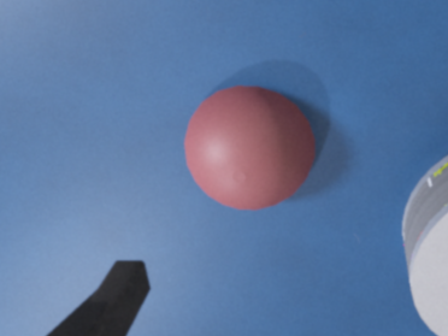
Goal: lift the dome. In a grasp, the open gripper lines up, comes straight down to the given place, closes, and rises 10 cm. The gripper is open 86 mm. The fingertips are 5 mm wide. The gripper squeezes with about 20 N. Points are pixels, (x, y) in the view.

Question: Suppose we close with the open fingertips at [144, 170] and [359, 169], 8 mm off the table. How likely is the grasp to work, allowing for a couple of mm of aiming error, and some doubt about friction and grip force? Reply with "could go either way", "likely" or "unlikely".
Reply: likely
